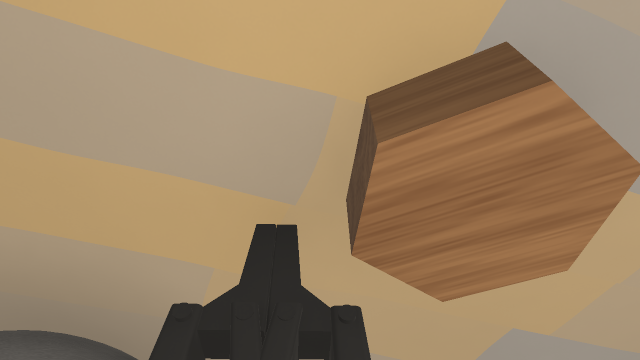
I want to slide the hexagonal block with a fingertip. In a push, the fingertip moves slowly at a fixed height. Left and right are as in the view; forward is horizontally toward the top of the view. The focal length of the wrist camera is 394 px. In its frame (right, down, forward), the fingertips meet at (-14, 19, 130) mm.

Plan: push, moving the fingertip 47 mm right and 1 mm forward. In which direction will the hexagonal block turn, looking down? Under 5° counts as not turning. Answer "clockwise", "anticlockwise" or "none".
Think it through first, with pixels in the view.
The push goes from (277, 239) to (419, 236).
In the view, it goes mostly right.
The center of mass is at (470, 186).
The push's line passes below the center of mass.
Pushing right, below the center of mass, turns it counterclockwise.
Answer: anticlockwise

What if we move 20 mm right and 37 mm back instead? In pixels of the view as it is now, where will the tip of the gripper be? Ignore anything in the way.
(334, 306)
